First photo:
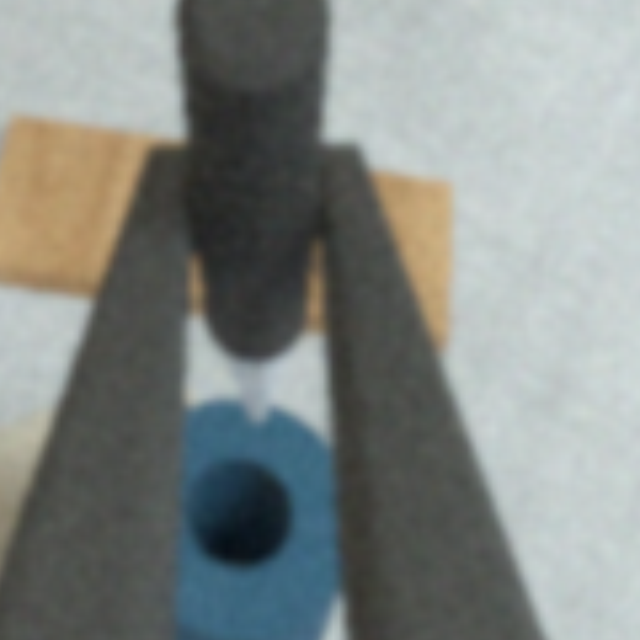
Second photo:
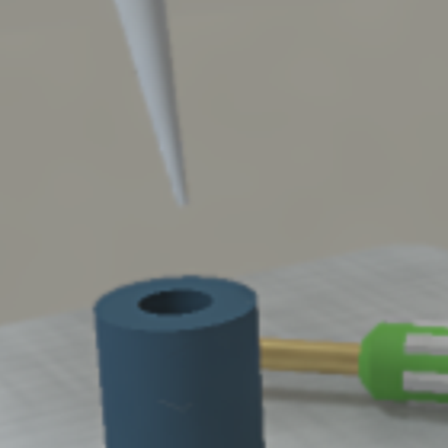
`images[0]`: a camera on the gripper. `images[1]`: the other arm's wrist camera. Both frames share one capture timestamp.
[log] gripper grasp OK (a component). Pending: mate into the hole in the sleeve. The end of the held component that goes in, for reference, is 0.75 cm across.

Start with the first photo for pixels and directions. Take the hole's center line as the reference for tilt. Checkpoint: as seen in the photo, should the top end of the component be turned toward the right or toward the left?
right

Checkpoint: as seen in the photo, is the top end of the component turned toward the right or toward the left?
left

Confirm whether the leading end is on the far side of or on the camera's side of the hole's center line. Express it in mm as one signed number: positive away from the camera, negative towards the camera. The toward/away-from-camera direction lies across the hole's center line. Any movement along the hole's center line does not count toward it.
2.3

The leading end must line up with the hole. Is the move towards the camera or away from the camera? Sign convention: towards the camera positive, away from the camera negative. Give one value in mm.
2.3

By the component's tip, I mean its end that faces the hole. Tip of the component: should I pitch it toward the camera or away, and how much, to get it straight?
Toward, 15.8°

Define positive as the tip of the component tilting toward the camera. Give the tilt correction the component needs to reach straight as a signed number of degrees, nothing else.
15.8
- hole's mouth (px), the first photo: (239, 512)
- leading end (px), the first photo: (256, 414)
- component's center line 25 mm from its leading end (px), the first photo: (256, 338)
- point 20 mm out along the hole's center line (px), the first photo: (264, 407)
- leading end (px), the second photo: (183, 205)
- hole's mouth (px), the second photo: (175, 302)
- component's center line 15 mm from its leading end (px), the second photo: (160, 95)
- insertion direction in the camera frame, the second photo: [0.06, 0.93, 0.37]
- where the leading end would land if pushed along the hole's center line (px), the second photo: (189, 304)
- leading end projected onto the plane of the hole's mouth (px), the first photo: (239, 487)

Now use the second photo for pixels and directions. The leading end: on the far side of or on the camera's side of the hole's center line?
camera's side

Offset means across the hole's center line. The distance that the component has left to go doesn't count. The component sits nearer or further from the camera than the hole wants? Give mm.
Nearer, 1.3 mm.

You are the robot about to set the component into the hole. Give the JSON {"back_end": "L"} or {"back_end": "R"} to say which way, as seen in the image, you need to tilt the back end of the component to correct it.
{"back_end": "R"}

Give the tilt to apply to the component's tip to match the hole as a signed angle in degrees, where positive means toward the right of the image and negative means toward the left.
-8.1°

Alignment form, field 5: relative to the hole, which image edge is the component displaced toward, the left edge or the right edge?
Right edge

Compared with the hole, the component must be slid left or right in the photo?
Left

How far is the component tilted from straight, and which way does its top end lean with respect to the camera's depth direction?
14.0 degrees, top end away from the camera

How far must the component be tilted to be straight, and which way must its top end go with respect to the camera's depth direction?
14.0 degrees, top end toward the camera
